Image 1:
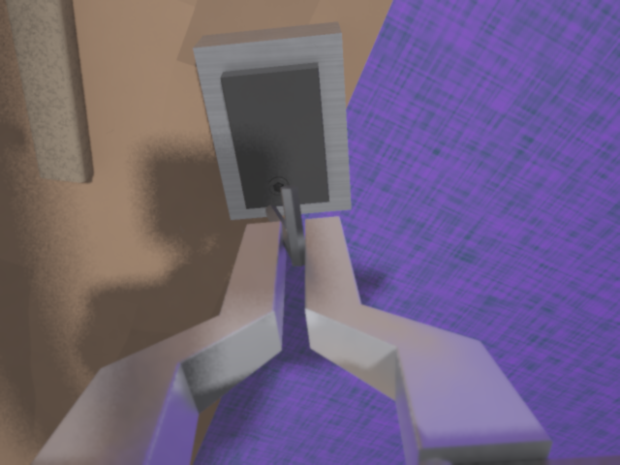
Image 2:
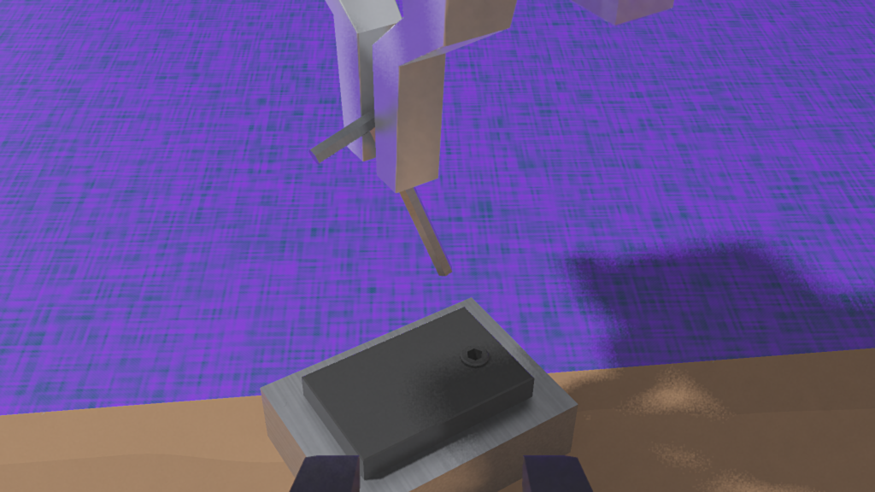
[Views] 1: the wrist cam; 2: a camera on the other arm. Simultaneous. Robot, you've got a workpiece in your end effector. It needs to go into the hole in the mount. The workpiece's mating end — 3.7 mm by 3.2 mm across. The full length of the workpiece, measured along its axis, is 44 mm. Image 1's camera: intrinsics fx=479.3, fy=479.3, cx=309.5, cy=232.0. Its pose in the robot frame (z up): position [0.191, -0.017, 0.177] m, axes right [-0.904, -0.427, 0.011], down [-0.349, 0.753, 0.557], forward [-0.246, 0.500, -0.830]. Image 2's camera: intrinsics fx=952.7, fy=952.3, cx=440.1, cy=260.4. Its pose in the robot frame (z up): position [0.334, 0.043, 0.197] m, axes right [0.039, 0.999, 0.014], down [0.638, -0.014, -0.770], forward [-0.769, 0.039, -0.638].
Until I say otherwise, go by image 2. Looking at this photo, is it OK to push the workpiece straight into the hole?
Not yet. Swing the workpiece's tail end 21 degrees right, pivoting on its leading end. Shift the workpiece 7.6 mm right and 5.1 mm away from the camera. Then guide it straight in.
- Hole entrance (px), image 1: (278, 187)
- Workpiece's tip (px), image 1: (270, 210)
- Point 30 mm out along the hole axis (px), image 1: (274, 234)
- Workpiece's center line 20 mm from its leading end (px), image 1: (281, 228)
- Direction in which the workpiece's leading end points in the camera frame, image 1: [-0.22, -0.26, 0.94]
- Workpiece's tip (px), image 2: (445, 272)
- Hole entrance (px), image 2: (474, 354)
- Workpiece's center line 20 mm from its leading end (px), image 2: (413, 203)
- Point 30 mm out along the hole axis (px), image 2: (479, 262)
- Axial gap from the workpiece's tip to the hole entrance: 31.0 mm
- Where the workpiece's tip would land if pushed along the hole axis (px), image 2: (443, 367)
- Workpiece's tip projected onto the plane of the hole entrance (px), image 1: (276, 163)
